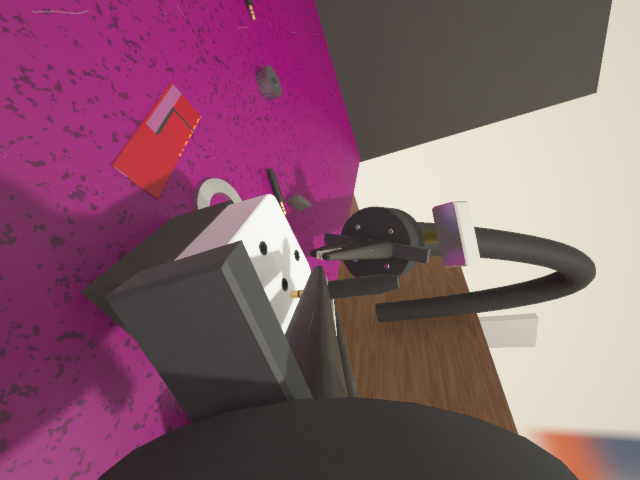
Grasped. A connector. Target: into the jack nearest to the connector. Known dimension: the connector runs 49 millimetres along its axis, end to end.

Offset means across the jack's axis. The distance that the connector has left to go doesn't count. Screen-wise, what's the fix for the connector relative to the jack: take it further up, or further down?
Take it further up on the screen.
